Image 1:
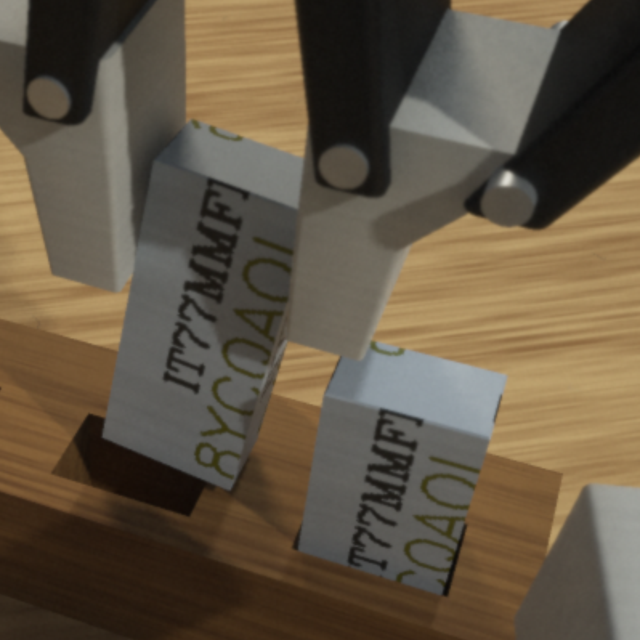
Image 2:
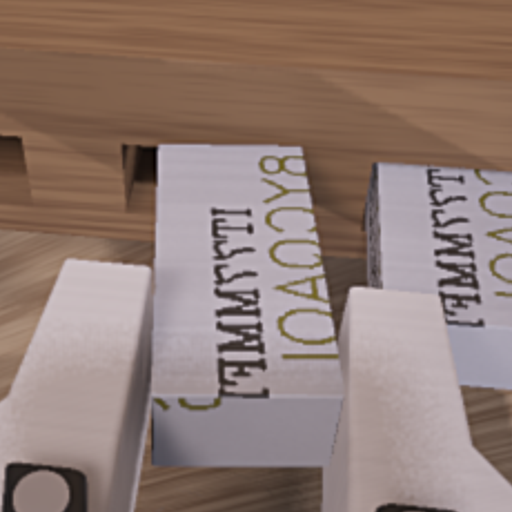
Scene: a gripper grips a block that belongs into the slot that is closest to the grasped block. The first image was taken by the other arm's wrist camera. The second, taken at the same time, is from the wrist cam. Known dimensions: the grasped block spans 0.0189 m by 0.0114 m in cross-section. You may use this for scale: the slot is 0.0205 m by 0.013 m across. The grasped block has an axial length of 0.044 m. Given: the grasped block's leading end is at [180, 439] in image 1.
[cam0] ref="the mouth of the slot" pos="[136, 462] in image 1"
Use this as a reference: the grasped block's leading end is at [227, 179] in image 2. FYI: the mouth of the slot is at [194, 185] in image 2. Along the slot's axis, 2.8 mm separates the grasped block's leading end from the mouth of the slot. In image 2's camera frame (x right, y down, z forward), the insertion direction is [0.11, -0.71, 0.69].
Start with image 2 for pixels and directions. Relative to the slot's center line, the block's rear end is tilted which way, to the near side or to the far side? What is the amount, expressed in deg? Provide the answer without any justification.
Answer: 6° to the near side
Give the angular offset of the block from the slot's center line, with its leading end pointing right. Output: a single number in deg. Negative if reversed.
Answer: -7
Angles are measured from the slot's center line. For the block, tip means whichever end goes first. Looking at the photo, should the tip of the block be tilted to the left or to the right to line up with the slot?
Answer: To the right.
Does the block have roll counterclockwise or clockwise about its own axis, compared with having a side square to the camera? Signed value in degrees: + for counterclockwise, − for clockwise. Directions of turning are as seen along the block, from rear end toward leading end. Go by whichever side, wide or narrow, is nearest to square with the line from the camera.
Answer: -6
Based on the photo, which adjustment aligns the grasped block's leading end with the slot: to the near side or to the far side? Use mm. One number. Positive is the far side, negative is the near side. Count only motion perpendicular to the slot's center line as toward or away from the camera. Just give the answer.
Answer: +4.4
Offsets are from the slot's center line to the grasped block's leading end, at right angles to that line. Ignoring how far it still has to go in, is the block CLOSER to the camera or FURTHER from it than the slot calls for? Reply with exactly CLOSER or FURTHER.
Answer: CLOSER
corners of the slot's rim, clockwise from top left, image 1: [88, 412], [221, 452], [189, 517], [50, 473]
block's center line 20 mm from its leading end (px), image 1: [208, 327]
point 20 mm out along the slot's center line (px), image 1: [137, 354]
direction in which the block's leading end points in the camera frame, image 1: [-0.15, 0.72, 0.68]
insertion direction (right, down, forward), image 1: [0.00, 0.70, 0.71]
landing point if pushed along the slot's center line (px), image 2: [229, 166]
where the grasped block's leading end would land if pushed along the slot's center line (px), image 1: [179, 453]
